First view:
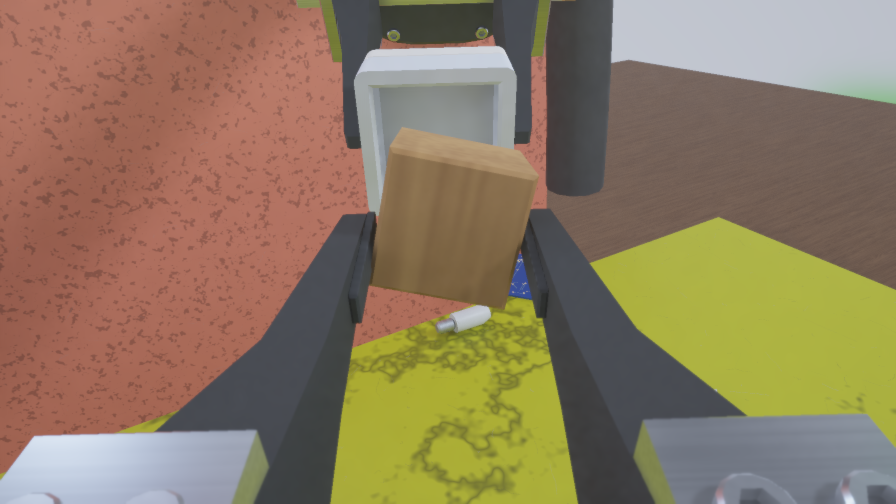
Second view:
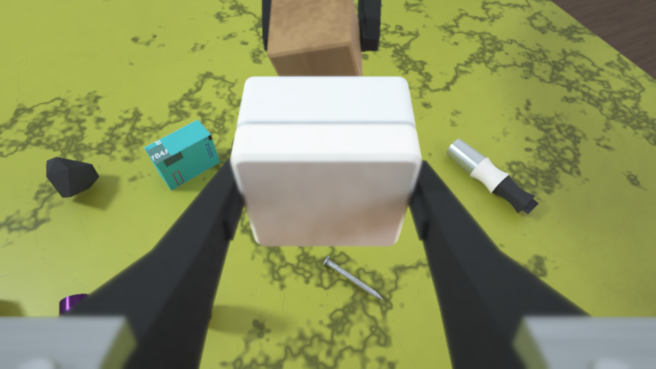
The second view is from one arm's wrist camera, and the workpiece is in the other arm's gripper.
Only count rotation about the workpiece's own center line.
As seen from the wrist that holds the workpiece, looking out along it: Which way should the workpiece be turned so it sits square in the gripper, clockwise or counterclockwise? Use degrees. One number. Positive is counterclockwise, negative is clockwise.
13

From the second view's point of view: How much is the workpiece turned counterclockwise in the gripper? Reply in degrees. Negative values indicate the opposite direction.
13

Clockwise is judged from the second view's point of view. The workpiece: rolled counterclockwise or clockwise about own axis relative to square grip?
Counterclockwise

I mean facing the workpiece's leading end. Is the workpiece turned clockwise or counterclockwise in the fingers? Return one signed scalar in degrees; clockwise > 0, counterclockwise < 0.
-13
